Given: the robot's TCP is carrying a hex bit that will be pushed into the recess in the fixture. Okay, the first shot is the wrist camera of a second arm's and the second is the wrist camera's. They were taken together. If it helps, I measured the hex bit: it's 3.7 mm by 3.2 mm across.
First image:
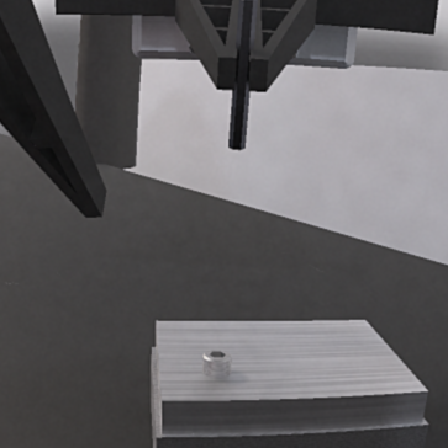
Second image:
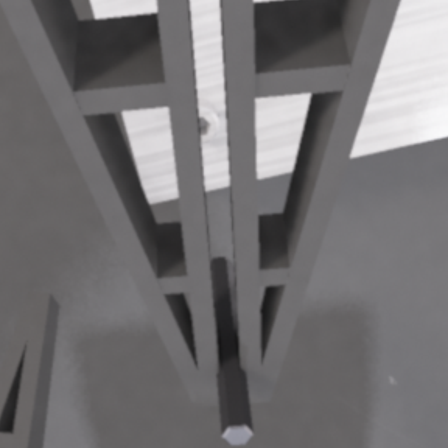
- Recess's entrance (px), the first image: [217, 354]
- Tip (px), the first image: [236, 148]
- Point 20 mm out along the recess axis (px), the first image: [221, 272]
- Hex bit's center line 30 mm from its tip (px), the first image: [248, 6]
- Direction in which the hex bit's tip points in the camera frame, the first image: [-0.08, 0.93, 0.36]
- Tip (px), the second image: [220, 265]
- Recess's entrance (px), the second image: [199, 126]
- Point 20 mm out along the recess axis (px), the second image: [202, 173]
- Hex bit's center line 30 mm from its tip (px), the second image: [236, 425]
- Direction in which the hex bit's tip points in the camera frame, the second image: [-0.01, -0.73, 0.68]
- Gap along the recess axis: 48.0 mm
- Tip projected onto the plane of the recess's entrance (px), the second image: [210, 132]
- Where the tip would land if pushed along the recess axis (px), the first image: [225, 357]
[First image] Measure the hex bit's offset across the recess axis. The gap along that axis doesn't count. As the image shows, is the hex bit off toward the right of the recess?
Yes
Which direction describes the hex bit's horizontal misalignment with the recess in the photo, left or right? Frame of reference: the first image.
Right
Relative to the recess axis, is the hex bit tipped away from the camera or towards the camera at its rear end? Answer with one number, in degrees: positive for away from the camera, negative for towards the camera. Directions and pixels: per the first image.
-9
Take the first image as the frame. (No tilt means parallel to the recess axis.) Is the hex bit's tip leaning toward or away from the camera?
It's leaning away from the camera.
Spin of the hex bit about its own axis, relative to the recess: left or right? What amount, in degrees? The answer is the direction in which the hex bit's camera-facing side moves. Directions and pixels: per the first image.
Left, 8°
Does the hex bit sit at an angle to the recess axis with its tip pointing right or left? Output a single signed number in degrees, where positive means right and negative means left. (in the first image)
-1
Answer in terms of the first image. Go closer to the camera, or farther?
Farther.
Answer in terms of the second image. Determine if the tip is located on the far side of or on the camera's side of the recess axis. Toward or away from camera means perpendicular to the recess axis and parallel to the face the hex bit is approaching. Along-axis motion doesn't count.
Far side
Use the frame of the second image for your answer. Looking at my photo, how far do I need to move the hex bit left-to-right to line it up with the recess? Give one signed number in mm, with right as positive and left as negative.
-1.8 mm
